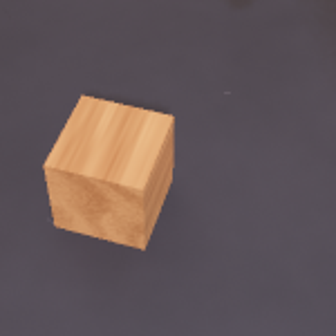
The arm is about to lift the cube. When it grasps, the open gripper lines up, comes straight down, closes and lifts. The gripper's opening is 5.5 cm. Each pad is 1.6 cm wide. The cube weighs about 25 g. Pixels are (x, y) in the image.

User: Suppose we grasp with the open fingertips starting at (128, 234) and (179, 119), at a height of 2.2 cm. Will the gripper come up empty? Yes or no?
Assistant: No
